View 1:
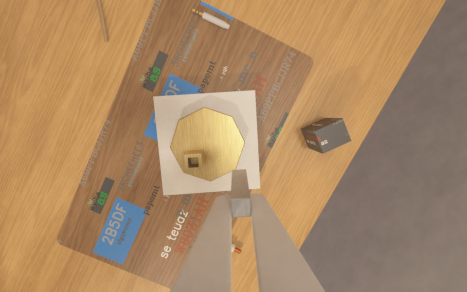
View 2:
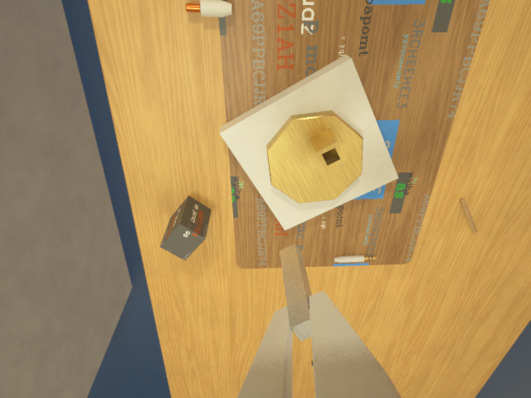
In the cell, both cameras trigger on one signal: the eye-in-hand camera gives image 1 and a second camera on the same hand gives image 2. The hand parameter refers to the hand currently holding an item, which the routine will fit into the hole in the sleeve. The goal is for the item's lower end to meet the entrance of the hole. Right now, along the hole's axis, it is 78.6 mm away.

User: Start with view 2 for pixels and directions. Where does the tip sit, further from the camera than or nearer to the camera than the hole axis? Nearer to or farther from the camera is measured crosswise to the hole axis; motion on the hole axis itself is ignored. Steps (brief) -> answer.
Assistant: View 2: tip at (290, 252), hole at (331, 156)
View 1: tip at (239, 176), hole at (193, 162)
Let g be the gap along the axis, d the offset away from view 2's camera, and s the offset to the right in view 2
s ≈ -41.9 mm
In view 2 it looks 39.2 mm out along the axis: 0.47 g + 0.87 d + 0.16 s = 39.2
In view 1 it looks -10.0 mm out along the axis: 0.23 g - 0.87 d + 0.44 s = -10.0
Solving: g = 77.6 mm, d = 10.8 mm
Final answer: Further
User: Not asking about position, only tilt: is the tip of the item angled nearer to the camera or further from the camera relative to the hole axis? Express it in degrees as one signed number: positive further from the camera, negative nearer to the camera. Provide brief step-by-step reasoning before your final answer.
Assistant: If it were straight, the item would be seen about 42° from end-on
It's seen about 38° from end-on
Its rear end leans 42 - 38 = 4° nearer to the camera, so its tip points further from the camera
Final answer: +4
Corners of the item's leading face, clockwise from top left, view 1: (232, 170), (245, 169), (245, 181), (233, 182)
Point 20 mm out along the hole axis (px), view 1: (190, 166)
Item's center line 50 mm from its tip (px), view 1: (240, 204)
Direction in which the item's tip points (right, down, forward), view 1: [0.01, -0.17, 0.98]
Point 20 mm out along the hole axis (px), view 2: (336, 169)
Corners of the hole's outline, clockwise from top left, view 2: (321, 154), (334, 147), (340, 159), (327, 165)
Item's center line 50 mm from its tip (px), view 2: (304, 323)
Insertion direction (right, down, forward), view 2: [-0.03, -0.53, 0.85]
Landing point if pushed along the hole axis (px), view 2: (281, 184)
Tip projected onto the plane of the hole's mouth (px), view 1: (235, 157)
